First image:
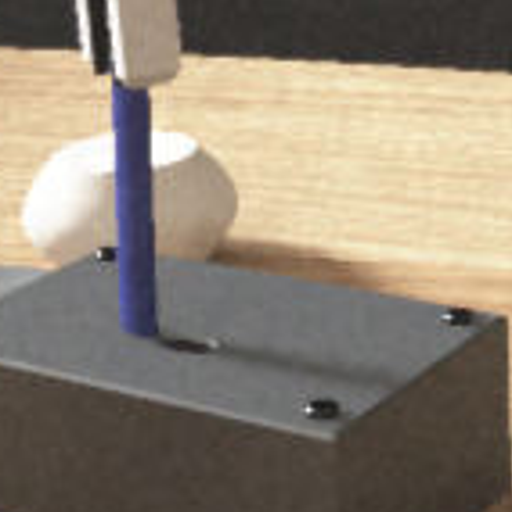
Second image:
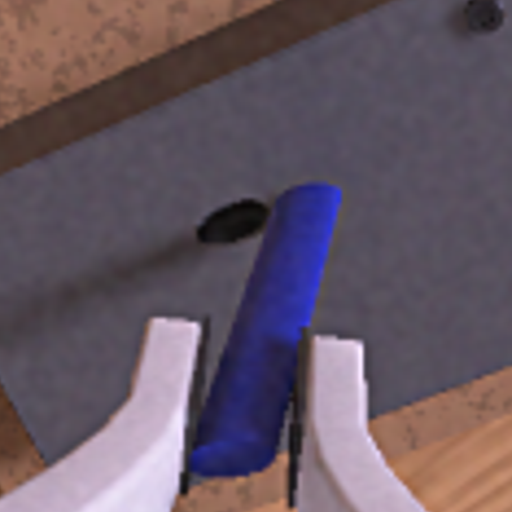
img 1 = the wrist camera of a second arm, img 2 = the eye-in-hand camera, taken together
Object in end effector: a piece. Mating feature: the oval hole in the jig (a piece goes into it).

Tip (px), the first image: [139, 330]
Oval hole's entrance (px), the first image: [189, 344]
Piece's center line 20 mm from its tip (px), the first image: [134, 210]
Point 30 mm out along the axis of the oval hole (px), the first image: [171, 155]
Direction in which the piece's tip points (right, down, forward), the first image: [-0.03, 0.88, 0.47]
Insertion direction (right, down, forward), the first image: [0.04, 0.90, 0.43]
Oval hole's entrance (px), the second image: [232, 224]
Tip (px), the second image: [308, 197]
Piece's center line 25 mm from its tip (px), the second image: [281, 287]
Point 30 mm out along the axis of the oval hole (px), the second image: [209, 330]
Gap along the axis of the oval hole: 0.5 mm
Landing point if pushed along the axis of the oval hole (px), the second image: [308, 196]
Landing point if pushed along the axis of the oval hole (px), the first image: [139, 333]

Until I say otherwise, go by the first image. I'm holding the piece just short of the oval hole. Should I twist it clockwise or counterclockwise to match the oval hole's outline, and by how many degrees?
Counterclockwise, 13.1 degrees.

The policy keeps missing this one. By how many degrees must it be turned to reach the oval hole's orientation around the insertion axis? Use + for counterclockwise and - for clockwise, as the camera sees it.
13.1°

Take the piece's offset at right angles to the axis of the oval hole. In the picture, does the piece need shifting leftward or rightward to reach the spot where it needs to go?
It needs shifting rightward.

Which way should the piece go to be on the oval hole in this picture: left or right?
right

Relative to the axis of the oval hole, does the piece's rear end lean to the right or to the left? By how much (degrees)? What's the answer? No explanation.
3.6 degrees right

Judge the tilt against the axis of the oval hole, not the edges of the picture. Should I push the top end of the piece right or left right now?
Left

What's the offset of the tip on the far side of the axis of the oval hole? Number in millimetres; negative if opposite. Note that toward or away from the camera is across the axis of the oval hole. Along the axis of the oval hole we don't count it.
7.0

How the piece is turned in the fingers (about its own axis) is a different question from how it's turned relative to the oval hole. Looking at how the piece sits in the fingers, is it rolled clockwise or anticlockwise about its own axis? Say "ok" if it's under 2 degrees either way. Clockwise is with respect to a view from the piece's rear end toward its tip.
Anticlockwise

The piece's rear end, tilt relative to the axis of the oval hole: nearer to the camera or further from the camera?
Nearer

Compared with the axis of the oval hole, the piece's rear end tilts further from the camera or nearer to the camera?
Nearer

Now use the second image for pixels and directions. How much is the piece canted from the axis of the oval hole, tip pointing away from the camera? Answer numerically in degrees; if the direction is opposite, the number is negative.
-2.5
